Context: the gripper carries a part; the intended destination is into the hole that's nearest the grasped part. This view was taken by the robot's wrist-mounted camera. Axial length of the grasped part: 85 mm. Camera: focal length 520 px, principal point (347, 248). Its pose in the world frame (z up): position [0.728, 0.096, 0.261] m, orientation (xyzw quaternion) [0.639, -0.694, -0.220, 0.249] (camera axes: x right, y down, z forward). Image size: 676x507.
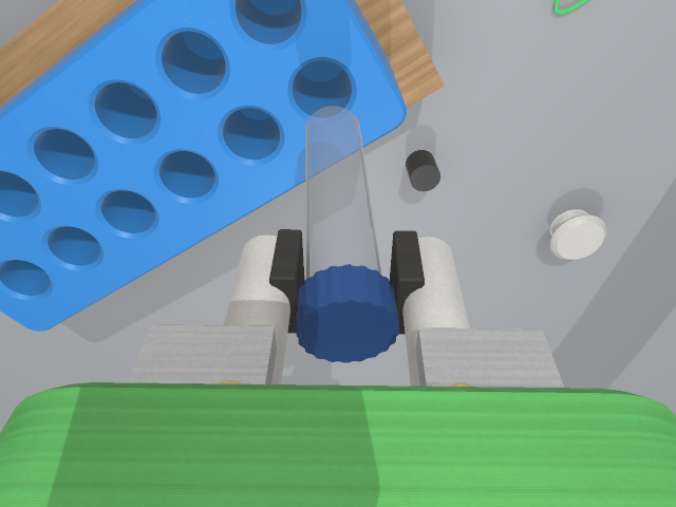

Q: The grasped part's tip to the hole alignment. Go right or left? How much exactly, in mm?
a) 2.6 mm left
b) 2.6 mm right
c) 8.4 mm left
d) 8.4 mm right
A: a
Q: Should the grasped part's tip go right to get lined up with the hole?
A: no
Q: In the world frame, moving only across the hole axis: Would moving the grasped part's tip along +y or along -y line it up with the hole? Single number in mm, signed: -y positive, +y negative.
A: -2.6
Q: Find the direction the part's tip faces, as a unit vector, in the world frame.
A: [0.10, -0.01, -0.99]
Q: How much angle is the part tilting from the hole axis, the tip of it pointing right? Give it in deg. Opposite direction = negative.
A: 0.5
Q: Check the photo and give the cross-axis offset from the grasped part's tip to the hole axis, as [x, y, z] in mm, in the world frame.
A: [5.7, 2.6, 0.0]
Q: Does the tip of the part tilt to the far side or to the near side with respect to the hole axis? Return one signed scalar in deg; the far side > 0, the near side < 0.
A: -5.8
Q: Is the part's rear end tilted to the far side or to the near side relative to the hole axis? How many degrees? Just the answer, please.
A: far side, 5.8°
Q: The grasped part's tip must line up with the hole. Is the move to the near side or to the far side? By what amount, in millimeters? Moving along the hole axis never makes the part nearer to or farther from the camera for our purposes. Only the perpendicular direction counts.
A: near side, 5.7 mm
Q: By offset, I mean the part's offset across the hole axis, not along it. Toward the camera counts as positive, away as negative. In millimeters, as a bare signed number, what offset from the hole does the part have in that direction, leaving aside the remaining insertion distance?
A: -5.7
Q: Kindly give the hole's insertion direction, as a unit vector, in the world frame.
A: [0.00, 0.00, -1.00]
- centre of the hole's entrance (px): (322, 91)
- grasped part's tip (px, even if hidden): (332, 129)
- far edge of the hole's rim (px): (324, 119)
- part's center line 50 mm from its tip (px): (340, 227)
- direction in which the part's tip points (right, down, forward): [-0.06, -0.70, 0.71]
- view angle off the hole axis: 21.9°
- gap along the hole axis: 18.8 mm
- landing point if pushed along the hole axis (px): (330, 106)
